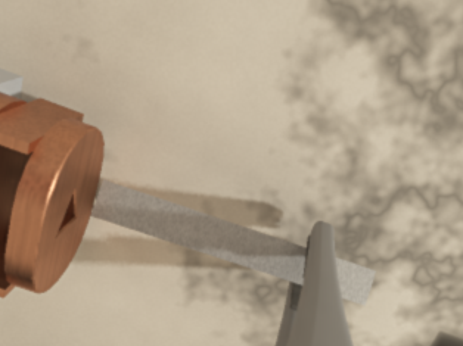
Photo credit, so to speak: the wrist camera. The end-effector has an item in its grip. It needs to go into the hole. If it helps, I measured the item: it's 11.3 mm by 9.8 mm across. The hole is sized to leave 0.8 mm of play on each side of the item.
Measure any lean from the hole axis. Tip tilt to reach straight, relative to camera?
2° away from the camera.
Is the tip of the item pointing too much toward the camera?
Yes
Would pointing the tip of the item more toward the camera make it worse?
Yes
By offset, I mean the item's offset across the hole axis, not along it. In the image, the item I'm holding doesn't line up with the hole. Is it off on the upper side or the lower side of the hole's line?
upper
